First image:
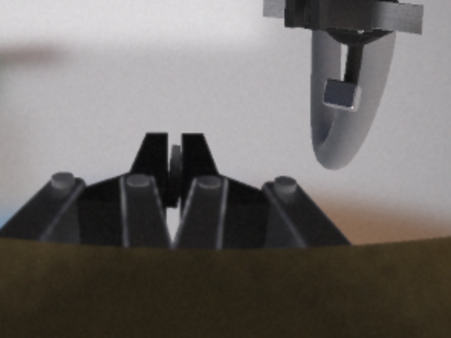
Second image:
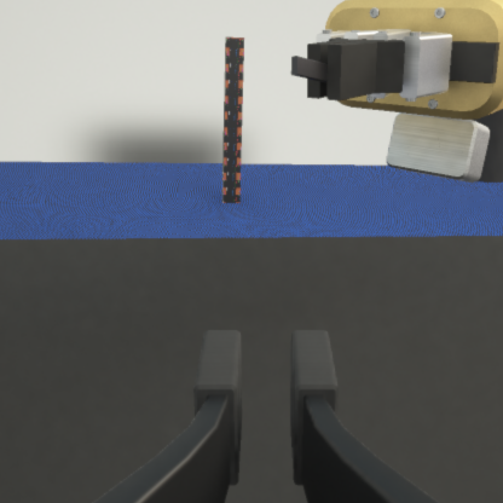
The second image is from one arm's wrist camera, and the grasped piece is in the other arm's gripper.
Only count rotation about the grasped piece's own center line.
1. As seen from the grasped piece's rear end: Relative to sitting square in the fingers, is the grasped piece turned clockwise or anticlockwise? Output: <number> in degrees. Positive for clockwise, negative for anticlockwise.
7
